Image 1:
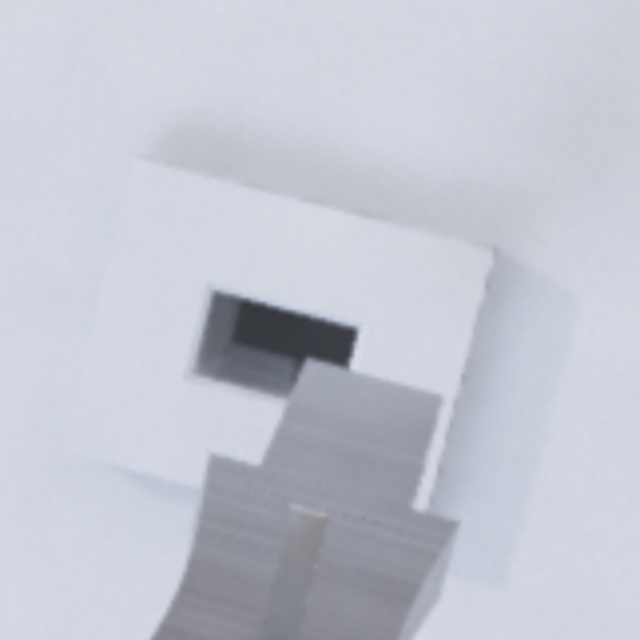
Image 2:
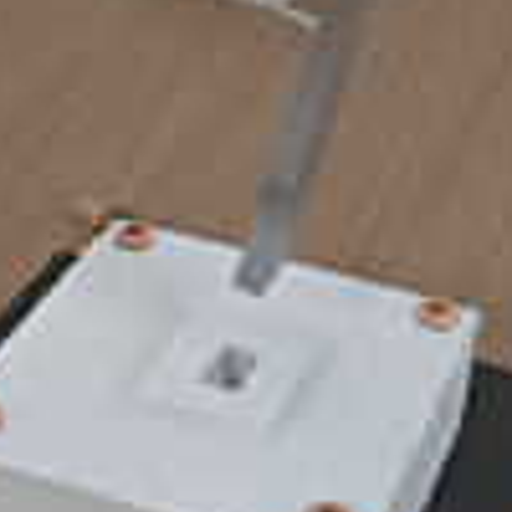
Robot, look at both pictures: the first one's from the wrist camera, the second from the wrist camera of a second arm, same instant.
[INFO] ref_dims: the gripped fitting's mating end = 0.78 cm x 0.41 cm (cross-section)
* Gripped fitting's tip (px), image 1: (367, 409)
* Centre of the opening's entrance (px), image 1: (274, 352)
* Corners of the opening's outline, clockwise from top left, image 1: (212, 289), (359, 328), (337, 414), (191, 375)
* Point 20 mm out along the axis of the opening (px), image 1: (231, 393)
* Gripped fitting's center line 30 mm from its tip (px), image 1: (292, 611)
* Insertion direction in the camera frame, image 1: [0.20, -0.07, 0.98]
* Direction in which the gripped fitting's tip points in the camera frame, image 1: [0.23, -0.26, 0.94]
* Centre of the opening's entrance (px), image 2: (230, 365)
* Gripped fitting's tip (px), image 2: (256, 279)
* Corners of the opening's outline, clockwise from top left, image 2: (224, 343), (261, 353), (237, 389), (199, 379)
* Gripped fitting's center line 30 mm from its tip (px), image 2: (322, 83)
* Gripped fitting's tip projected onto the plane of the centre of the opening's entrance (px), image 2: (251, 340)
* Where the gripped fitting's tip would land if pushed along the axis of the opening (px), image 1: (382, 388)
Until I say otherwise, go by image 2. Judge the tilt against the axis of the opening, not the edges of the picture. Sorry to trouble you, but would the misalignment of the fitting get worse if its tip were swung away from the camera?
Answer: Yes
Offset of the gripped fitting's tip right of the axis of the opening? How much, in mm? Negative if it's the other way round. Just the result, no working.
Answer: 2.5
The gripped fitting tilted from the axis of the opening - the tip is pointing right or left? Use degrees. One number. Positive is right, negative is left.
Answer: -11
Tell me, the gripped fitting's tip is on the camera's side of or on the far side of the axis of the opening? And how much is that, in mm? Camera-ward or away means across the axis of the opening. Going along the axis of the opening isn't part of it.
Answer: Far side, 6.1 mm
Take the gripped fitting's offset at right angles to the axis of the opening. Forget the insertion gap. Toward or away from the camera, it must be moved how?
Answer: Toward the camera
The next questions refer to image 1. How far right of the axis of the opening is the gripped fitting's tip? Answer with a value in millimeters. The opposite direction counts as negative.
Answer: 6.3
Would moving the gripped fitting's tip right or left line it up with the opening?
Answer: Left
